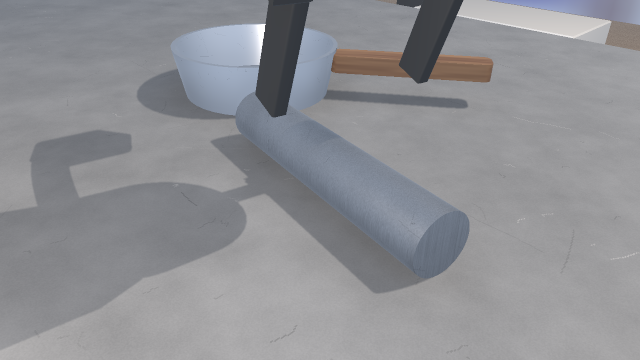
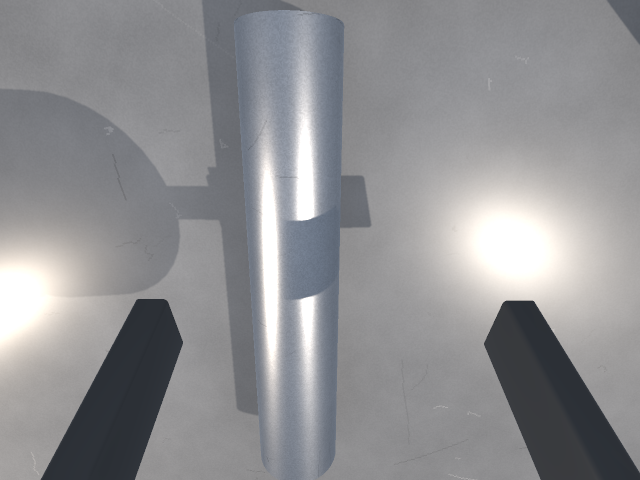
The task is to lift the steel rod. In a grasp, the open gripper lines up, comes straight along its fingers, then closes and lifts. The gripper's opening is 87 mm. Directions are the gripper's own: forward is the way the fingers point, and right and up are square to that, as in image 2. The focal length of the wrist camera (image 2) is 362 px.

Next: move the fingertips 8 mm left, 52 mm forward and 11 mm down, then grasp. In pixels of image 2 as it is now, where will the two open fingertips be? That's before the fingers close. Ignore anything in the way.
(203, 239) and (417, 239)

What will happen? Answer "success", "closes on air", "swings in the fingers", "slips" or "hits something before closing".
success

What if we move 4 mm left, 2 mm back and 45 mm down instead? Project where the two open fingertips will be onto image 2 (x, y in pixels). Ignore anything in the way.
(194, 411) and (444, 411)
